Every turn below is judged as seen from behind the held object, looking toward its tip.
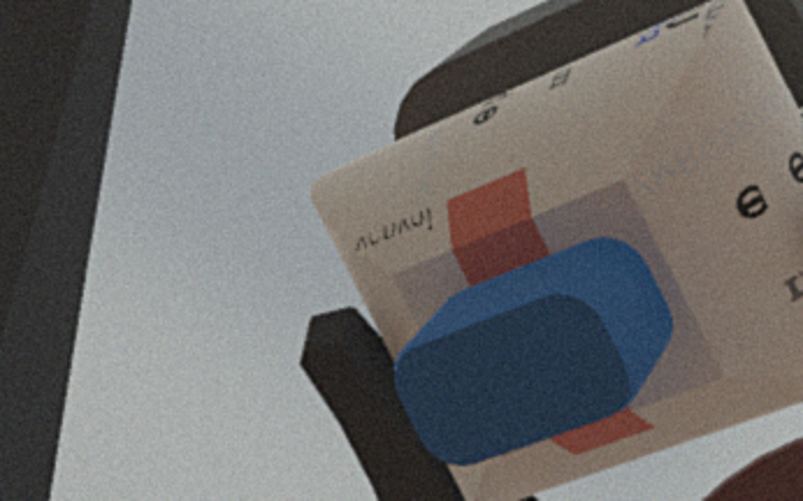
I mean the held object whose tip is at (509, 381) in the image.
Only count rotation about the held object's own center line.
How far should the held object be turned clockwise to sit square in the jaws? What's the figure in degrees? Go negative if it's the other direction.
-8.6
